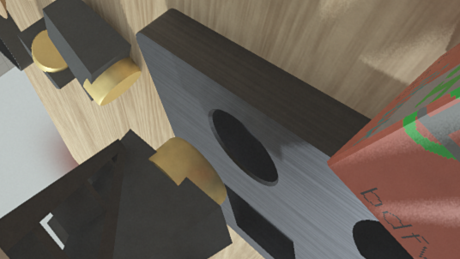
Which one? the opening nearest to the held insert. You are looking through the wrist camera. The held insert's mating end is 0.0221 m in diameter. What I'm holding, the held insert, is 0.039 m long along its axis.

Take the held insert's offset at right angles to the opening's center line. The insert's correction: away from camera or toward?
Toward the camera.

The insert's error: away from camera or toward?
Away from the camera.

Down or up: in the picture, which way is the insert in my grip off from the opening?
up
